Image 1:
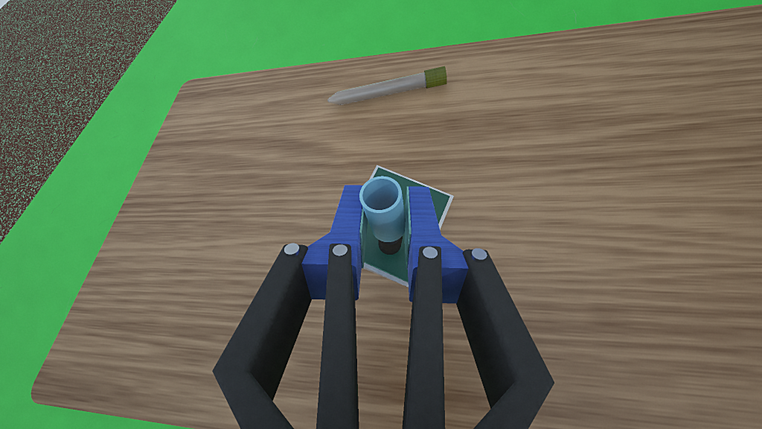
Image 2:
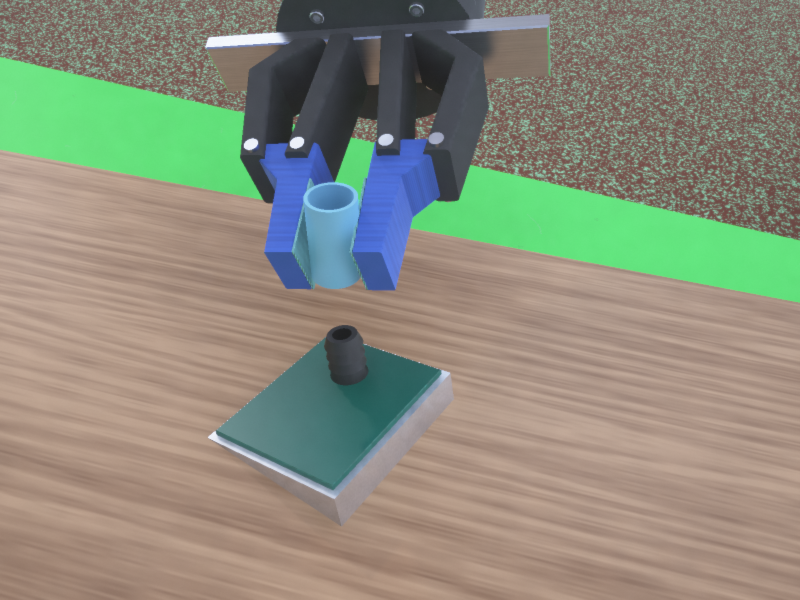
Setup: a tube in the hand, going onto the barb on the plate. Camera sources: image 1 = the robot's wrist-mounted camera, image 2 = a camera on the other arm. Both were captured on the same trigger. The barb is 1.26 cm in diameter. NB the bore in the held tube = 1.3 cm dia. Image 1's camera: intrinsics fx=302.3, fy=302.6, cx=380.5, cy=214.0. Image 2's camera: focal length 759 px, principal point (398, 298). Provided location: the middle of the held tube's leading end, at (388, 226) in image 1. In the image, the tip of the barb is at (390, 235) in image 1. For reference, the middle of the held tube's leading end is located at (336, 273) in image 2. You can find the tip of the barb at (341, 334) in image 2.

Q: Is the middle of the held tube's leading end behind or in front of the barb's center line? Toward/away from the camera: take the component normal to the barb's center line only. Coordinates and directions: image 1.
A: In front
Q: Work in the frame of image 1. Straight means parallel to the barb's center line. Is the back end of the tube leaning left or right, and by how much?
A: Left, 8°
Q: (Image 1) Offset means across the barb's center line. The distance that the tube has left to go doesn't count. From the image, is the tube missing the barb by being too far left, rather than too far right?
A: Yes
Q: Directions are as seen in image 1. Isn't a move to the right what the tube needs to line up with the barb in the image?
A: Yes
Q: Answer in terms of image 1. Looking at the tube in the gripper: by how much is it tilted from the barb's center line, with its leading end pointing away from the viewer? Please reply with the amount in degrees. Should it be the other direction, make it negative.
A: -6
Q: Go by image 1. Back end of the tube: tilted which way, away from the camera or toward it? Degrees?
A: Away from the camera, 6°
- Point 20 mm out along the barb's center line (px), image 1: (391, 222)
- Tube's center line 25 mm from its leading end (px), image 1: (381, 197)
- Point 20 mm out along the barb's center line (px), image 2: (331, 280)
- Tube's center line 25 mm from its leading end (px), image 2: (331, 203)
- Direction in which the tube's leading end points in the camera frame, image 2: [0.01, 0.76, 0.65]
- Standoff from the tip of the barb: 20.9 mm
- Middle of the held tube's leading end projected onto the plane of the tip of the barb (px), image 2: (347, 329)
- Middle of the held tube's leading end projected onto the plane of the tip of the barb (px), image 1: (388, 239)
